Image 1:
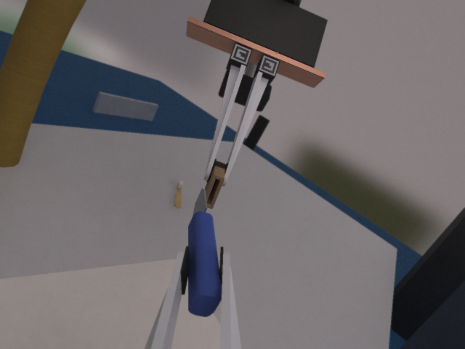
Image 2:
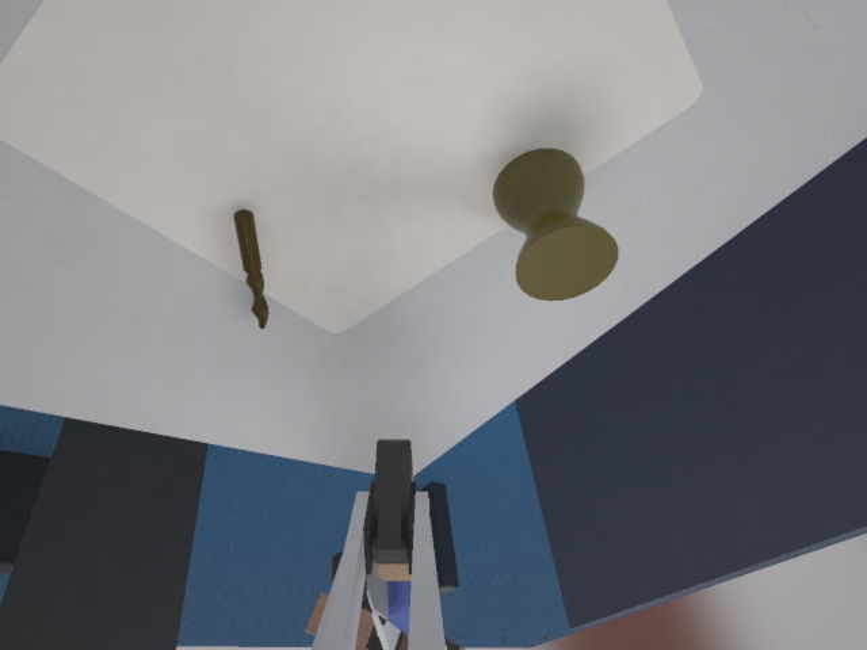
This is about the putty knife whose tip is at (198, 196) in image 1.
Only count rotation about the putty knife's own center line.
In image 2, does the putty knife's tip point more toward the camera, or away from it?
toward
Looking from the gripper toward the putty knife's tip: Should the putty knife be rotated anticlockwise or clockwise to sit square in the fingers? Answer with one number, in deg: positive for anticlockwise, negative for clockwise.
22
